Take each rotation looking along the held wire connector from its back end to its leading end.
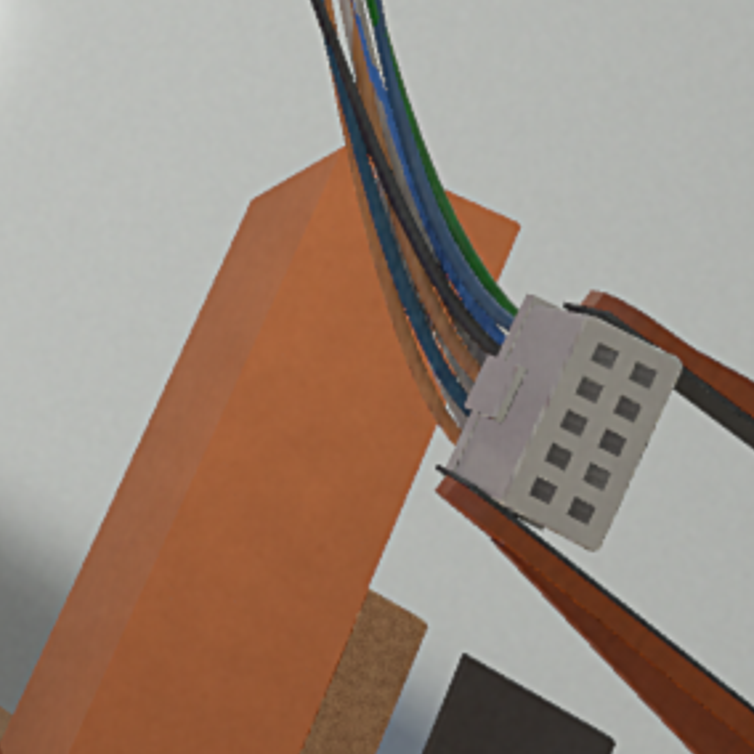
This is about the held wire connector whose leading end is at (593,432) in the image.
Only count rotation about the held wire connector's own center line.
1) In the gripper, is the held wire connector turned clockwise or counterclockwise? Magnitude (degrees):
Clockwise, 11.7°
